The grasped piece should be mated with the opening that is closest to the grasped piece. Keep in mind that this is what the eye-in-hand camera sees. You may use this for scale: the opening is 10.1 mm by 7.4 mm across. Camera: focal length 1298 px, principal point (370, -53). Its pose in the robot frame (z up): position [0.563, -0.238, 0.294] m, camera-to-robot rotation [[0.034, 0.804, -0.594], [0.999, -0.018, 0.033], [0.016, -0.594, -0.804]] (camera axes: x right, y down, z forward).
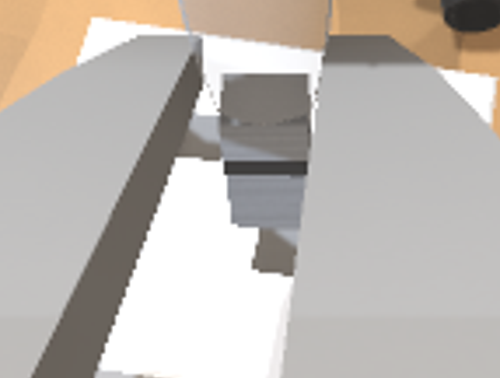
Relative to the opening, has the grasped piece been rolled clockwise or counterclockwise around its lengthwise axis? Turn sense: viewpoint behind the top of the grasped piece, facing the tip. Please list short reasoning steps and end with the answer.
Across its tip, its midline runs from (245, 211) to (302, 211)
Matched to the opening, that would run from (246, 207) to (301, 215)
So it's rolled about 9° counterclockwise
Final answer: counterclockwise
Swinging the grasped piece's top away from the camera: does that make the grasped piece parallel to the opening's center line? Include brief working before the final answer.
If it were straight, the grasped piece would be seen about 25° from end-on
It's seen about 33° from end-on
Its top leans 33 - 25 = 8° away from the camera, so its tip points toward the camera
Final answer: no
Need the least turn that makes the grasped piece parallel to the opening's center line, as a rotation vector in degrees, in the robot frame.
[0, 8, 0]
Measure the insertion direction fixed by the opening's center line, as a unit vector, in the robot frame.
[0.00, 0.00, -1.00]
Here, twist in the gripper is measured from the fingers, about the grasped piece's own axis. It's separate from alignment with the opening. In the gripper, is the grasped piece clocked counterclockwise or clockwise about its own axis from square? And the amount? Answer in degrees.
0°
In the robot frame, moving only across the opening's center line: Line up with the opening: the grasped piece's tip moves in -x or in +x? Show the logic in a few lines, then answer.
Move right ≈ 1.8 mm, along [-0.09, 1.00, 0.00]
Move away from the camera ≈ 2.5 mm, along [-1.00, -0.09, 0.00]
x: 1.8 × -0.09 + 2.5 × -1.0 = -2.7 mm
Final answer: -x
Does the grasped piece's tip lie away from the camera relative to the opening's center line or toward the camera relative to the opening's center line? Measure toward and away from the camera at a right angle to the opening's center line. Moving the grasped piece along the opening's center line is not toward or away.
toward
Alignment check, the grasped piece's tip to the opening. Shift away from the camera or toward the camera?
away
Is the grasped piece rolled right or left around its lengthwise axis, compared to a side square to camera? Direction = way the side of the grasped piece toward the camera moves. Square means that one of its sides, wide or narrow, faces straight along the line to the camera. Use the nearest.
left
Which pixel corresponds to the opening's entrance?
(291, 251)
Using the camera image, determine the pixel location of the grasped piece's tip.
(274, 211)
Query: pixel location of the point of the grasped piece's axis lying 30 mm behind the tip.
(260, 56)
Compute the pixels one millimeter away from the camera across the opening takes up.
6.9
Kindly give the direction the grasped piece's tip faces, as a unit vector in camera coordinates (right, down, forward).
[-0.01, 0.70, 0.72]
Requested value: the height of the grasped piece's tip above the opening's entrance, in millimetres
18.4 mm
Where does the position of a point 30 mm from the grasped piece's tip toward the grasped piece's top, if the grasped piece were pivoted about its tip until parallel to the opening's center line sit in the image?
(261, 88)
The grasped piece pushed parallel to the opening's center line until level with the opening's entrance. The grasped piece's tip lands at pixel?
(280, 269)
